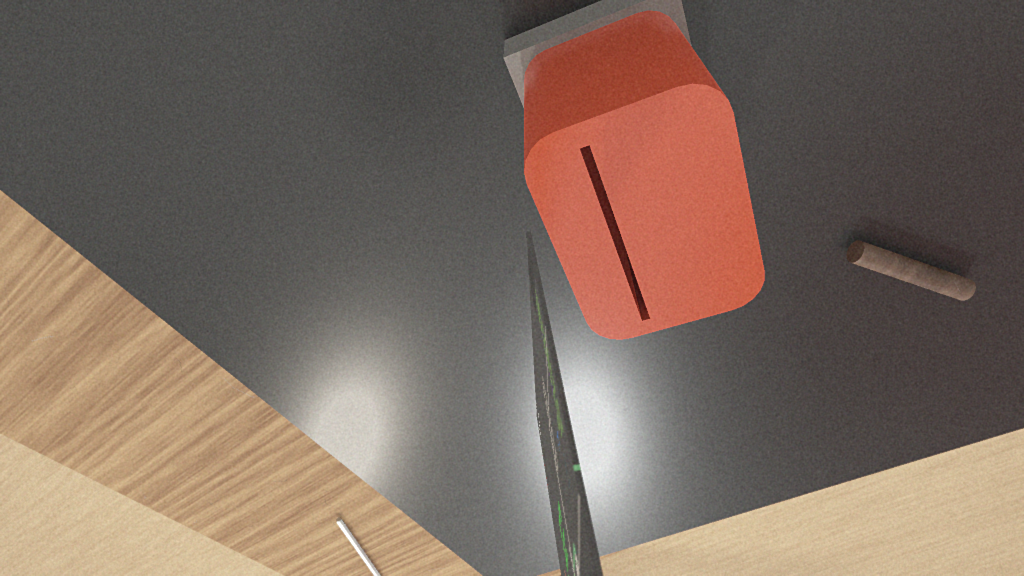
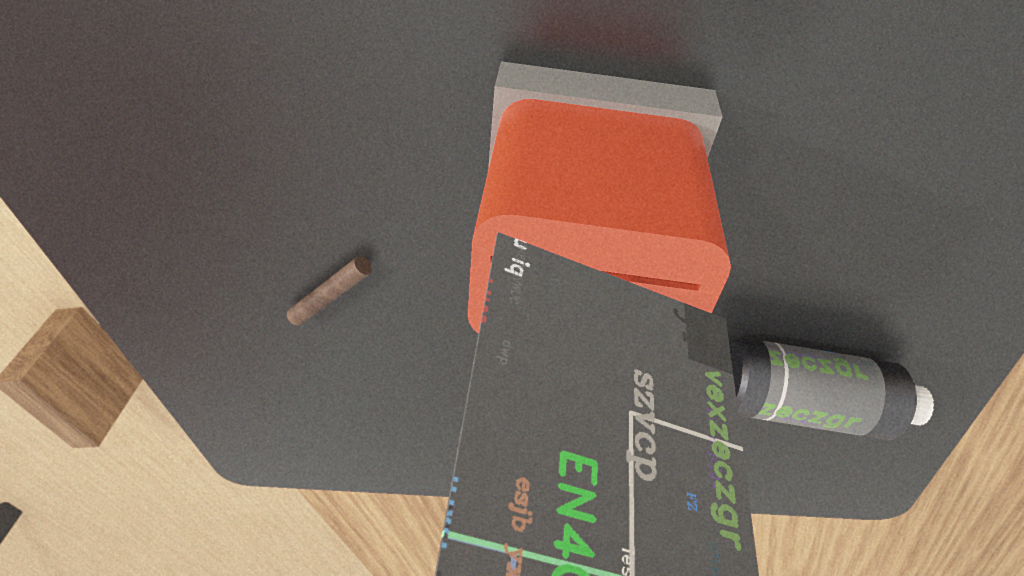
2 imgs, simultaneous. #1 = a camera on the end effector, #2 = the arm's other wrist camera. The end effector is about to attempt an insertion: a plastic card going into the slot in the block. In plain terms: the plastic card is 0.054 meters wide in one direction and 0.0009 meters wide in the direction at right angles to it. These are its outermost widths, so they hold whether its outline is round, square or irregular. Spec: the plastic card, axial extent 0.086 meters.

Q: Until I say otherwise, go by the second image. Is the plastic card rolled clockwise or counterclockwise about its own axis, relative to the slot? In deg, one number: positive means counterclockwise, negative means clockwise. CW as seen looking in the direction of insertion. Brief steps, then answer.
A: Across its tip, its midline runs from (503, 234) to (719, 316)
Matched to the slot, that would run from (494, 260) to (738, 294)
So it's rolled about 18° clockwise
=> -18
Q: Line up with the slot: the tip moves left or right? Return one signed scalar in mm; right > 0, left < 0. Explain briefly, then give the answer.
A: Tip at (616, 277), slot at (594, 273)
Gap along the axis ≈ 25.8 mm
Pushed straight in, it lands at (614, 203)
Its miss has a component of 20.0 px right
Scale that way ≈ 4.03 px/mm
Offset = 20.0 / 4.03 = 5.0 mm
=> -5.0
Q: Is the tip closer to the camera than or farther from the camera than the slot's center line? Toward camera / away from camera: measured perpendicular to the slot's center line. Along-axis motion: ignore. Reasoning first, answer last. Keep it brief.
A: The second image: tip at (616, 277), slot at (594, 273)
The first image: tip at (533, 333), slot at (618, 241)
Let g be the gap along the axis, d the offset away from the second image's camera, and s the offset to the right in the second image
s ≈ 5.0 mm
In the second image it looks 0.9 mm out along the axis: 0.68 g + 0.74 d - 0.02 s = 0.9
In the first image it looks -22.9 mm across the axis (right is positive): 0.96 d - 0.29 s = -22.9
Solving: g = 25.8 mm, d = -22.3 mm
=> closer
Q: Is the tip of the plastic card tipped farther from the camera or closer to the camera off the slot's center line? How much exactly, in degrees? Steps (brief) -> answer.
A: If it were straight, the plastic card would be seen about 43° from end-on
It's seen about 49° from end-on
Its tail end leans 49 - 43 = 6° farther from the camera, so its tip points closer to the camera
=> closer, 6°
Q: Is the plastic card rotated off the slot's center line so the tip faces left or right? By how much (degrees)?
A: right, 1°
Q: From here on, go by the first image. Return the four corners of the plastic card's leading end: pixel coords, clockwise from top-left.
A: (526, 237), (531, 236), (539, 410), (536, 411)
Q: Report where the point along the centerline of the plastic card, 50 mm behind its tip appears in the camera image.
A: (567, 527)
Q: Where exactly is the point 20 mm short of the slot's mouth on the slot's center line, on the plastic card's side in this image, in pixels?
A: (628, 290)
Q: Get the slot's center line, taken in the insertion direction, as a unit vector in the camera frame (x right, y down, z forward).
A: [0.01, -0.61, 0.79]
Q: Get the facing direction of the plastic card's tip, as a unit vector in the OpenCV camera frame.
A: [-0.08, -0.58, 0.81]
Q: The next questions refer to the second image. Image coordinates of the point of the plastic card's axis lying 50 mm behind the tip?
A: (613, 515)
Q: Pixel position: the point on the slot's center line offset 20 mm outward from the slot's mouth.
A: (594, 329)
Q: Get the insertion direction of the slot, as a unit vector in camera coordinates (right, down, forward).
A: [0.10, -0.69, 0.71]
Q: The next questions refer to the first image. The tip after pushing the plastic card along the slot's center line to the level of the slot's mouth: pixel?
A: (532, 267)
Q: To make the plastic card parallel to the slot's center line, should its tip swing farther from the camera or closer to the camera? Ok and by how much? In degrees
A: closer, 1°
